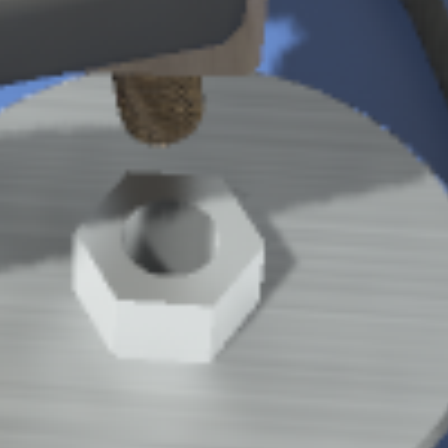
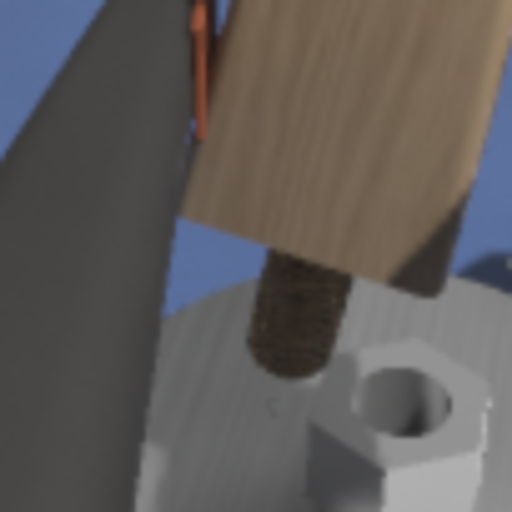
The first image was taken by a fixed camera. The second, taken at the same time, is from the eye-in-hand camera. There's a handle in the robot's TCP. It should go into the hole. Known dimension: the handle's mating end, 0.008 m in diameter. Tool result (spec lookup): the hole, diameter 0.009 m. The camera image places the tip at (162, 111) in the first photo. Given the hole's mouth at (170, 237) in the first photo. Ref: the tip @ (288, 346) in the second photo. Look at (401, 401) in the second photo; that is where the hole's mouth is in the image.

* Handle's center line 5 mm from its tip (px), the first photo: (157, 81)
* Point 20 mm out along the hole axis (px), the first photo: (180, 90)
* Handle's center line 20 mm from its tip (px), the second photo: (330, 190)
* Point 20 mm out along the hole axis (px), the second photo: (417, 224)
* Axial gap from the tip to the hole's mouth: 5.5 mm
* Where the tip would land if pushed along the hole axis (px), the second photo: (286, 394)
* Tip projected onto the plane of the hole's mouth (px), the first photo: (159, 150)
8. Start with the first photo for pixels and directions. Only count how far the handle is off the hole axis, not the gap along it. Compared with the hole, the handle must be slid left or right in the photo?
Right
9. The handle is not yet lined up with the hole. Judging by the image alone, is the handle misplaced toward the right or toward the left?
Toward the left
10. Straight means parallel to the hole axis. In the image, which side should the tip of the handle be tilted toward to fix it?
Left
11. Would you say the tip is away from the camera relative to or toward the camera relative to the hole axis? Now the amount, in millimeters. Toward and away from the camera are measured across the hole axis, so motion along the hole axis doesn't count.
Away, 10.4 mm
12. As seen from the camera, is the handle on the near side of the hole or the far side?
far
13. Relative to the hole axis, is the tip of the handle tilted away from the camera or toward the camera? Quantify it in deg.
Away, 9.3°
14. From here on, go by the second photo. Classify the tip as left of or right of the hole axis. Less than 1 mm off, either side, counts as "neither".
Left
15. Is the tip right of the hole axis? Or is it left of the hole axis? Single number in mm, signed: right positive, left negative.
-10.5
